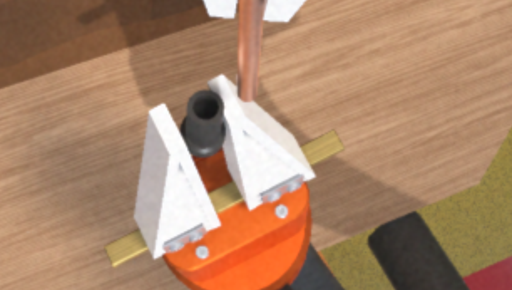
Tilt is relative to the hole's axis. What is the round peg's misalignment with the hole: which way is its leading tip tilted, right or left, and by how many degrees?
Right, 4 degrees
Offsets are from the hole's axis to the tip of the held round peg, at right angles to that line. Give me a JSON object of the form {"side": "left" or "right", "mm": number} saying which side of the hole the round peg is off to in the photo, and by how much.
{"side": "right", "mm": 9.1}
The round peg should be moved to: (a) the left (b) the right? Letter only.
a
